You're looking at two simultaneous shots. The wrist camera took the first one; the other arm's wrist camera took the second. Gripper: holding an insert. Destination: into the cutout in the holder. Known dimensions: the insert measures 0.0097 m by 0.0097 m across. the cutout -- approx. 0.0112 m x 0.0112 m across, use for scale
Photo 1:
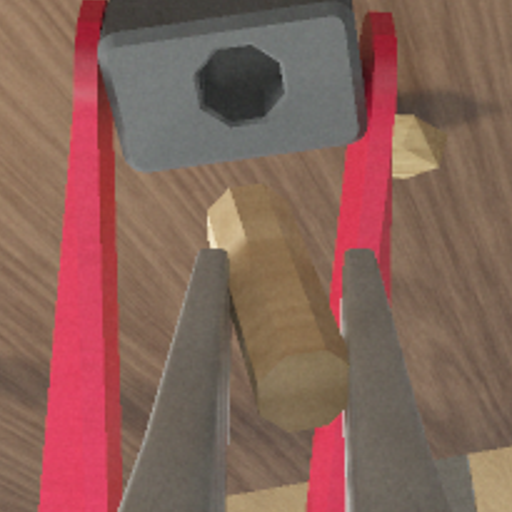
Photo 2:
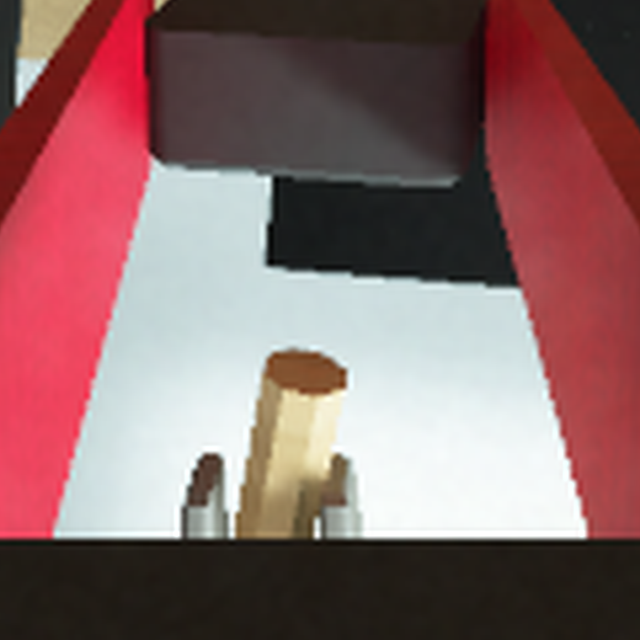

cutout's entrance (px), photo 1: (241, 85)
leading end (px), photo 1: (248, 220)
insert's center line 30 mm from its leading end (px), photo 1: (301, 375)
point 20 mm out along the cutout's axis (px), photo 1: (240, 162)
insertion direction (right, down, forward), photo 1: [-0.02, -0.57, 0.82]
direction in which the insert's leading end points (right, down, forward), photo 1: [-0.20, -0.53, 0.82]
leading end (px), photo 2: (305, 371)
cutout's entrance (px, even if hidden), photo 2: (313, 141)
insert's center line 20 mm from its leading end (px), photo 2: (277, 515)
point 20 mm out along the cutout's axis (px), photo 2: (315, 302)
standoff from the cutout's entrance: 27 mm
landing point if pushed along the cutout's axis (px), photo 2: (303, 154)
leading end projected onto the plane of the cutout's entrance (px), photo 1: (248, 111)
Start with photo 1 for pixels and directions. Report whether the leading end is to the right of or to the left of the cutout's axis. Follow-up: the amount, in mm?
right, 1 mm
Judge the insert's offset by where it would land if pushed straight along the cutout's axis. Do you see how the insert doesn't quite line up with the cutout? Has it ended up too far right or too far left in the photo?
It's ended up too far right.
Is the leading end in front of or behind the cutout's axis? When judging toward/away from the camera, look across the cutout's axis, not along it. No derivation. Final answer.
behind
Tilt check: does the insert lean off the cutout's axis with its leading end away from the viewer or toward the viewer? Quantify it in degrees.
away, 2 deg
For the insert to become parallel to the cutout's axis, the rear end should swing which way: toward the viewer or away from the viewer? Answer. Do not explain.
away
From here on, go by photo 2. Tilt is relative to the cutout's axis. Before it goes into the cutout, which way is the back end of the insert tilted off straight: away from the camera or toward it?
The back end is tilted 3° away from the camera.
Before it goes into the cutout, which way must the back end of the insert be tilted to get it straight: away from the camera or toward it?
The back end must be tilted 3° toward the camera.
